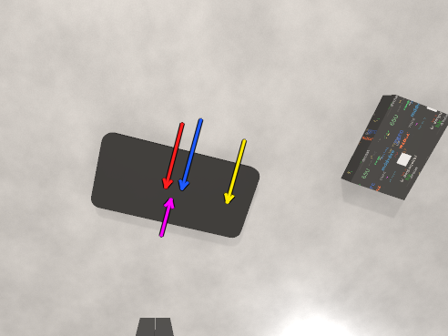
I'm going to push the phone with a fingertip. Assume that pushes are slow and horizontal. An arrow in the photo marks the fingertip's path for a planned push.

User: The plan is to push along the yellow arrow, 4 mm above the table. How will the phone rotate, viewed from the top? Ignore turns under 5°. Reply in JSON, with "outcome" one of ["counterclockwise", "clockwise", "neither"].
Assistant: {"outcome": "clockwise"}
